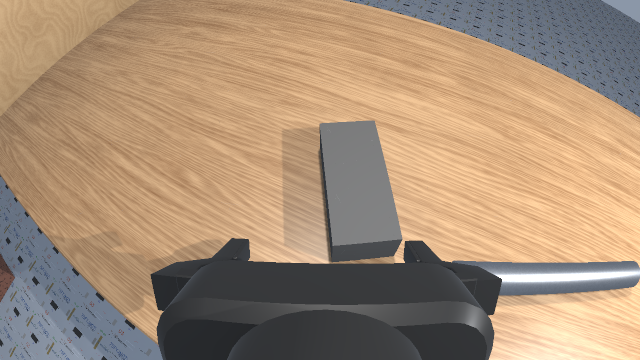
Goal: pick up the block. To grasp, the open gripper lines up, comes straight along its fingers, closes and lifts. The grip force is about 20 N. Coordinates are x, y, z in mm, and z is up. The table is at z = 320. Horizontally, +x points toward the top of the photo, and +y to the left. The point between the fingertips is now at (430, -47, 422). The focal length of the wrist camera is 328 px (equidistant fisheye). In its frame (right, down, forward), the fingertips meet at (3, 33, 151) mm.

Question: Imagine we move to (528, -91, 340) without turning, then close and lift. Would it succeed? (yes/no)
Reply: no

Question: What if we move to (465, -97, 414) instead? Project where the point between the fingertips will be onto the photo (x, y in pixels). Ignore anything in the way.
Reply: (418, 193)

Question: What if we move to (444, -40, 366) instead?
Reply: (315, 262)

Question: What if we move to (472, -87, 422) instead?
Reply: (401, 176)

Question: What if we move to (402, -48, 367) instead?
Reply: (328, 328)
